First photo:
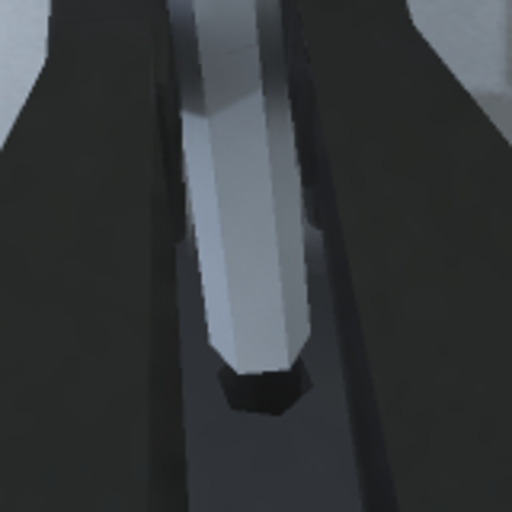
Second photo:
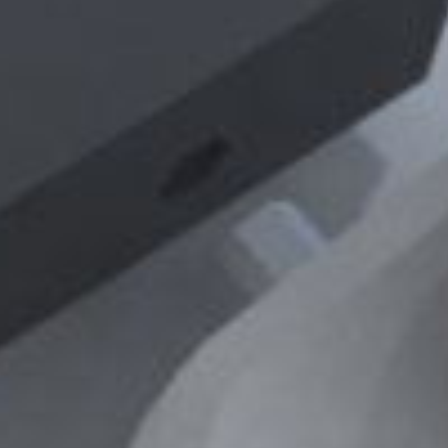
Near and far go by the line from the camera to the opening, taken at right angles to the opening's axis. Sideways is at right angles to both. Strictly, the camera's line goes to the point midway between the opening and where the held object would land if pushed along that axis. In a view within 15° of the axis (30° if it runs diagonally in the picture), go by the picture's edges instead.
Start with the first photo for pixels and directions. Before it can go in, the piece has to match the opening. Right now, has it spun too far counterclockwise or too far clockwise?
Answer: counterclockwise
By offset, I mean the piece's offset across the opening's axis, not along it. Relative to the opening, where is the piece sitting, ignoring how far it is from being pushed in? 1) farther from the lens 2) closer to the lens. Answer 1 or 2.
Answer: 2
